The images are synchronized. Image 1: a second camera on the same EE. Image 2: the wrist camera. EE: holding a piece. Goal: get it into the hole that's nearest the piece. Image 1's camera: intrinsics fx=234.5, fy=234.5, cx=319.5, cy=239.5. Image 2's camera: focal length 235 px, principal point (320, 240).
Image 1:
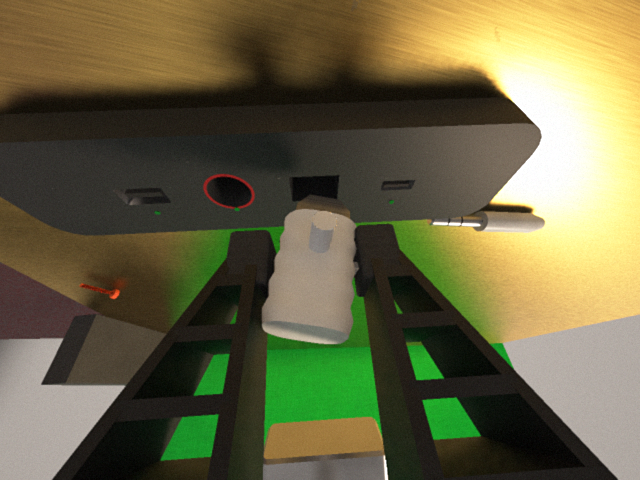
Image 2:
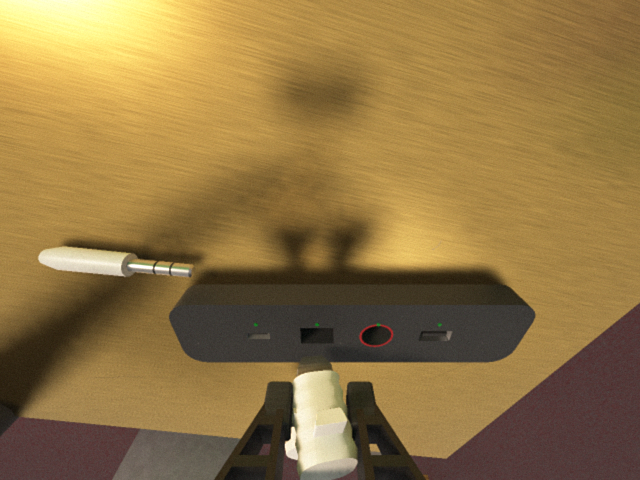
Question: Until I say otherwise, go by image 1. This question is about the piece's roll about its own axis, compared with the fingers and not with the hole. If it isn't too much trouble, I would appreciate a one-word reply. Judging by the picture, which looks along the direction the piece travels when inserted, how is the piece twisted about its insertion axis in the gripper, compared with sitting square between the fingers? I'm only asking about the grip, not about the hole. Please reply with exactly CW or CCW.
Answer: CW
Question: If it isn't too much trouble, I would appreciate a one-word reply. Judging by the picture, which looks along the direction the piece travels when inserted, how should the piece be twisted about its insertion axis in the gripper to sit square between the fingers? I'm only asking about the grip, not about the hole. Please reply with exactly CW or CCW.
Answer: CCW
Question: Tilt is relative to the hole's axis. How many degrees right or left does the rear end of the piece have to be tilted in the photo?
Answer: 10° right.
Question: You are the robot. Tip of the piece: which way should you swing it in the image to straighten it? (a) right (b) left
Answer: b
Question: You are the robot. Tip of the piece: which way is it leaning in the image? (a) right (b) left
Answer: a
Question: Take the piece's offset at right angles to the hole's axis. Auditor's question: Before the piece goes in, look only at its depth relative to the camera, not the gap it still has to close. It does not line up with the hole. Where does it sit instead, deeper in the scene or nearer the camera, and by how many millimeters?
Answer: Nearer the camera, 3.9 mm
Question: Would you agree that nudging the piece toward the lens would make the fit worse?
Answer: Yes
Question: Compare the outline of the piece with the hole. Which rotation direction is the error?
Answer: Clockwise
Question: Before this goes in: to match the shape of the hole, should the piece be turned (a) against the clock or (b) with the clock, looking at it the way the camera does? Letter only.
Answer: a
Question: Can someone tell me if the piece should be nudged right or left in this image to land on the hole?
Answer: It should be nudged left.
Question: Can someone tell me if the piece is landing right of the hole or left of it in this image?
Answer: It's landing right of it.
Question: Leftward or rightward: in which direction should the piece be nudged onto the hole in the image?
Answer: Leftward
